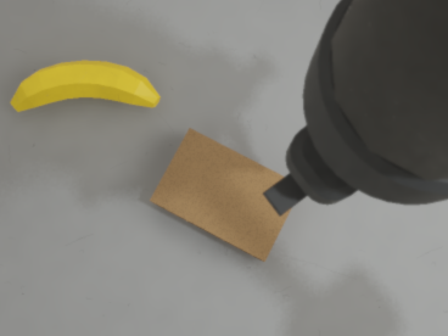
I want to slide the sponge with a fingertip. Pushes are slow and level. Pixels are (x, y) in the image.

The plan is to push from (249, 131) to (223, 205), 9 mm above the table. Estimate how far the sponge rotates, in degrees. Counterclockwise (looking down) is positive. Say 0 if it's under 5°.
0
